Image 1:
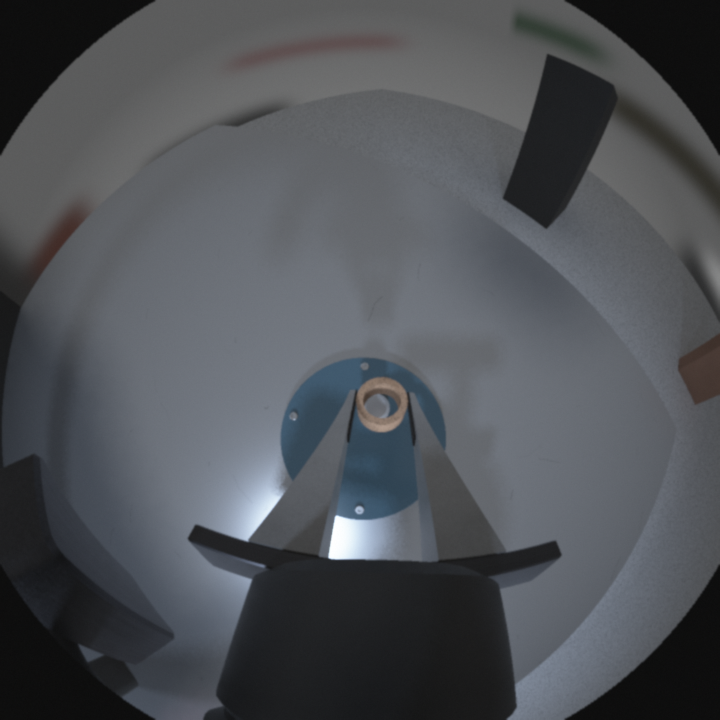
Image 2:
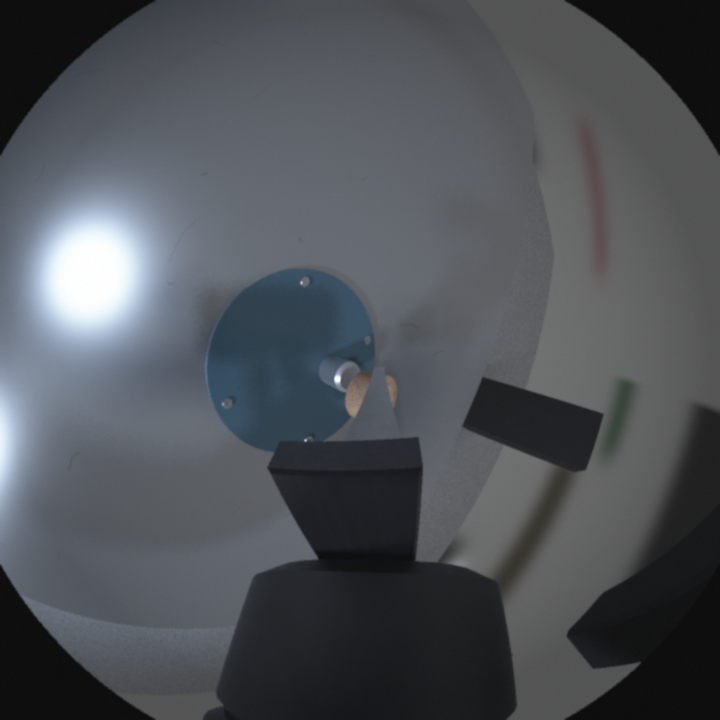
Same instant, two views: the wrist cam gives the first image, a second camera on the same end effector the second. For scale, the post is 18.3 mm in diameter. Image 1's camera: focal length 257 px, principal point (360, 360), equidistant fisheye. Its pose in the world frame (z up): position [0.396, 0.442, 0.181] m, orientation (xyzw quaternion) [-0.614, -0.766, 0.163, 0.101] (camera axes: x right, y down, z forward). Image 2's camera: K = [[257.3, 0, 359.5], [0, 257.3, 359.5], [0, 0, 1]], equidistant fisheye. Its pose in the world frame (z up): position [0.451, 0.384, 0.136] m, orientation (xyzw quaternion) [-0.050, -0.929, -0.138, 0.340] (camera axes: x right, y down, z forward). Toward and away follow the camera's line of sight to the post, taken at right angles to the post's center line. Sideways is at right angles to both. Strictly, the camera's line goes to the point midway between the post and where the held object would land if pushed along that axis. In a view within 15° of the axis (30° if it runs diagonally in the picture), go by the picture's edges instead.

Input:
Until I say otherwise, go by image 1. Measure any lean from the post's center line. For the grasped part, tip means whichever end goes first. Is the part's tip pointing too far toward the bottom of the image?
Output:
Yes

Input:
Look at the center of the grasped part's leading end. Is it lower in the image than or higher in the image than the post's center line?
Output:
Lower
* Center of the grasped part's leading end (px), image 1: (381, 409)
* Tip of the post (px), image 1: (374, 407)
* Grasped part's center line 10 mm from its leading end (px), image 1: (381, 402)
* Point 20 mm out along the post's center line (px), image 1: (375, 399)
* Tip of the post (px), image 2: (350, 377)
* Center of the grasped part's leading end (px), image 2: (361, 394)
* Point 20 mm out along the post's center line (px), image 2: (373, 388)
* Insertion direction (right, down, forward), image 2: [-0.65, -0.22, 0.73]
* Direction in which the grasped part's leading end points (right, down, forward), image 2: [-0.76, -0.16, 0.63]
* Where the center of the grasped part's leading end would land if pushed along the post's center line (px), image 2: (345, 386)
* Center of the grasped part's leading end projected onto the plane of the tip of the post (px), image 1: (380, 414)
